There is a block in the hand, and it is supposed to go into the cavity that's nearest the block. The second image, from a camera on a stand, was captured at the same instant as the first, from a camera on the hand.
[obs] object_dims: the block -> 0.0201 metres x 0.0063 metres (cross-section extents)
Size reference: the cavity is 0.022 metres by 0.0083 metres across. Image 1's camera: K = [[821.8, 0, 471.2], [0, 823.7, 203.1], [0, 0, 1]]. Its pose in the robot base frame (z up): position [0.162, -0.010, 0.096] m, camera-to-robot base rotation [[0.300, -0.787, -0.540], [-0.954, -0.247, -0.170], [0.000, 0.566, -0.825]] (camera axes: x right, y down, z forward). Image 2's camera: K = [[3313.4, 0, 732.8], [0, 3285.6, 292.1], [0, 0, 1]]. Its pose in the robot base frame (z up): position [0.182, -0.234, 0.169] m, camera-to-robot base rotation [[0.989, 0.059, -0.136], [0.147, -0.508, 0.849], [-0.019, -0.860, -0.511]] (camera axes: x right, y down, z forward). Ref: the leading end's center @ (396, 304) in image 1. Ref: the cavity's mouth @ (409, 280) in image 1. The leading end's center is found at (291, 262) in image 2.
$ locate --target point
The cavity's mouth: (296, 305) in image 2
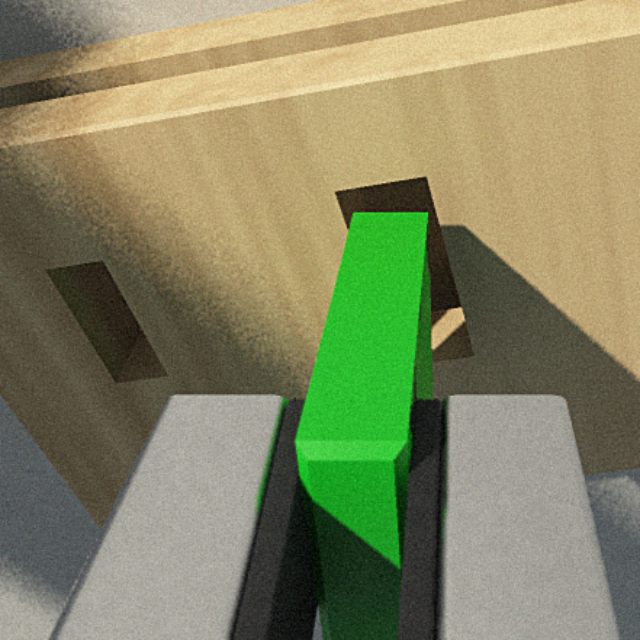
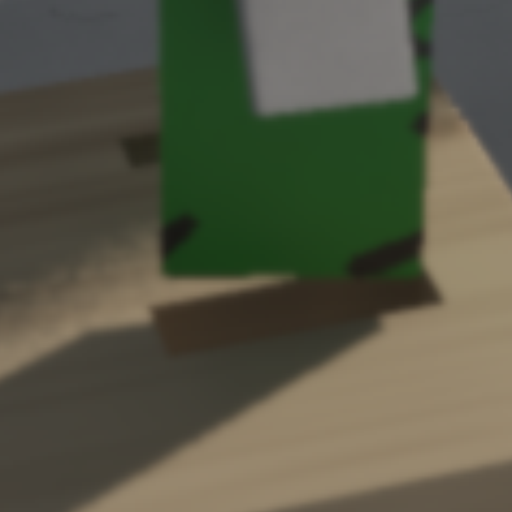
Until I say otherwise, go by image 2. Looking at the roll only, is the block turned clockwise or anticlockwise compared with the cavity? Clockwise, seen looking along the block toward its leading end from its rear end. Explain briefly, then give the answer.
Across its leading end, its midline runs from (170, 263) to (410, 262)
Matched to the cavity, that would run from (172, 275) to (406, 251)
So it's rolled about 11° clockwise
Final answer: Clockwise

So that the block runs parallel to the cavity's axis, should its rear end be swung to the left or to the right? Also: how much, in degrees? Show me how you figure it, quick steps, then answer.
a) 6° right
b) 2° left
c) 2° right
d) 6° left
Leading end at (291, 262)
10 mm back along its center line: (292, 150)
If it were straight, that would be at (279, 151)
The difference has a component of 13.1 px to the right
At about 13.15 px/mm, that's 13.1 / 13.15 = 1.0 mm
Its rear end leans asin(1.0 / 10) = 6° that way, so its leading end points to the left
Final answer: d

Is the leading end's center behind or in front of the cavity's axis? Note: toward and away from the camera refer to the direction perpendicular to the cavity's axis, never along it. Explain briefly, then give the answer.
Image 2: leading end at (291, 262), cavity at (296, 305)
Image 1: leading end at (396, 304), cavity at (409, 280)
Let g be the gap along the axis, d the offset away from image 2's camera, and s the offset to the right in image 2
s ≈ -0.1 mm
In image 2 it looks 3.4 mm out along the axis: 0.86 g + 0.51 d = 3.4
In image 1 it looks -1.0 mm across the axis (right is positive): -0.99 d - 0.12 s = -1.0
Solving: g = 3.3 mm, d = 1.0 mm
Final answer: Behind

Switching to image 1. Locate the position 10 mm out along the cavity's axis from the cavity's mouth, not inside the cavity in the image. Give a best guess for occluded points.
(402, 356)

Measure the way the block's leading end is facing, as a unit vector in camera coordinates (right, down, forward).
[0.00, -0.48, 0.88]

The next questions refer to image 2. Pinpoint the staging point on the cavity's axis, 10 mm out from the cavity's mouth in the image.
(285, 194)

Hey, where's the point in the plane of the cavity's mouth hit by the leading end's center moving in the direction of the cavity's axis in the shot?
(294, 298)

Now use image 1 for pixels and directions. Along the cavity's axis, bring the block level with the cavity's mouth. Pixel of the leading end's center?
(399, 281)

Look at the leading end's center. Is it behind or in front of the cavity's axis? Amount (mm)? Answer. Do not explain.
Behind, 0.2 mm
